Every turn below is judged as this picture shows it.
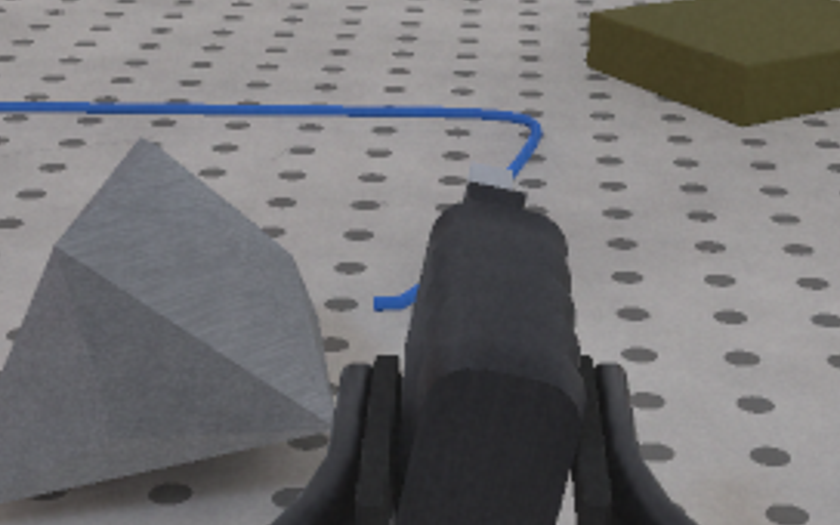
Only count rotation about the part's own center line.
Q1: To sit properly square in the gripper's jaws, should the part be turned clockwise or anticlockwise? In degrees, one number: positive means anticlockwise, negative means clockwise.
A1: 12
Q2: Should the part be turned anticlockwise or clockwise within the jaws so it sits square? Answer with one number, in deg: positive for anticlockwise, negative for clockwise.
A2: 12
